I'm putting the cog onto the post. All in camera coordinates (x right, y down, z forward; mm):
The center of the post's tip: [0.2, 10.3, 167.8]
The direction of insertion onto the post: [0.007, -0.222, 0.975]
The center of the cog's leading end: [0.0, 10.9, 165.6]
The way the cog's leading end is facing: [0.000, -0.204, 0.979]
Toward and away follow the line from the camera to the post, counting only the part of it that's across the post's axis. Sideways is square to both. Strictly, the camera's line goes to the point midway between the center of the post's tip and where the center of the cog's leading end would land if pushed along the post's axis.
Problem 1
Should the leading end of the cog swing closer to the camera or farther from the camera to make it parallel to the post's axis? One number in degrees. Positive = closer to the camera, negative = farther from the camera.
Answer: 1
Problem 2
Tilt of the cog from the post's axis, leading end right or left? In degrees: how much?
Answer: 0°
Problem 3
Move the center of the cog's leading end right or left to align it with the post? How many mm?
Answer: 0.2 mm right
